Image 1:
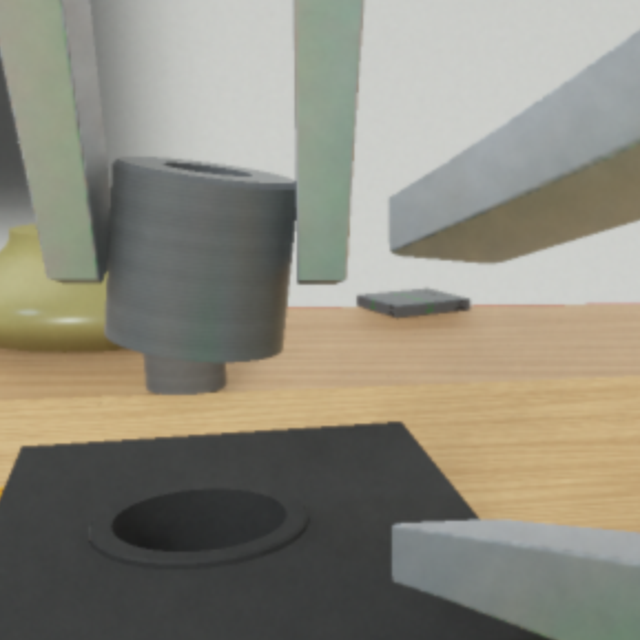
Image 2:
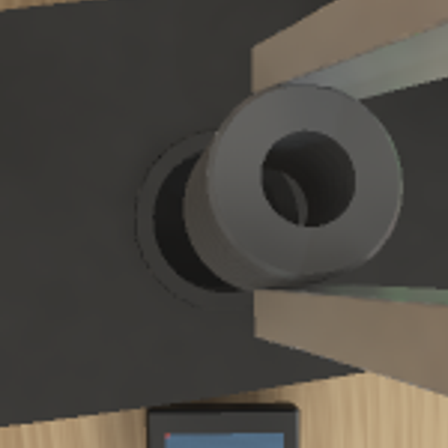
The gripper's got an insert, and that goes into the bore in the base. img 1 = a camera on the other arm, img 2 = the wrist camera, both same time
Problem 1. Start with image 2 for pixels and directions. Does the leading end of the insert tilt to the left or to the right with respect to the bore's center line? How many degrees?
Left, 2°
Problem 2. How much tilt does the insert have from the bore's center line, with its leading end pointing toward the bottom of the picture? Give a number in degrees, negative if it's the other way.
+8
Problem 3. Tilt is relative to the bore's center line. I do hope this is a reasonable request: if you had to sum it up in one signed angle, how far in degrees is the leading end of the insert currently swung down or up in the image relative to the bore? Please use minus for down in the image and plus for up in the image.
-8°
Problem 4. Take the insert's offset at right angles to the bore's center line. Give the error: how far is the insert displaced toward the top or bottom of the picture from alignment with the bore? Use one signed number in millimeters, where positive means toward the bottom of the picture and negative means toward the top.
-1.3 mm
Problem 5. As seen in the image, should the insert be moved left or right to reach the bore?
Left
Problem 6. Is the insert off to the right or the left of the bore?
It's off to the right.
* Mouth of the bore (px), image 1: x=200, y=517
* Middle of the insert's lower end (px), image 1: x=195, y=338
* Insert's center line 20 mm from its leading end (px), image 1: x=206, y=199
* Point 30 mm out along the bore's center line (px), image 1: x=187, y=327
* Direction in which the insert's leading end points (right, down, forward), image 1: [-0.14, 0.94, 0.30]
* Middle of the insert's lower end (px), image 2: x=267, y=209
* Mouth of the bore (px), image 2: x=226, y=219
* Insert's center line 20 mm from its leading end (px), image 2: x=300, y=184
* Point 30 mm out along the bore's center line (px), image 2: x=254, y=217
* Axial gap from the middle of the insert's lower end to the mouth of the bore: 28.8 mm
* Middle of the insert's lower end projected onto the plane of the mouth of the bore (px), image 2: x=238, y=212
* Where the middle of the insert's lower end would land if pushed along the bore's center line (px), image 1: x=207, y=522
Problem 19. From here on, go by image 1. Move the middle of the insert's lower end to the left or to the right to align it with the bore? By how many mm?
Left, 1.0 mm
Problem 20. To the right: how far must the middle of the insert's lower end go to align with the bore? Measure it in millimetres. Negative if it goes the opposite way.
-1.0
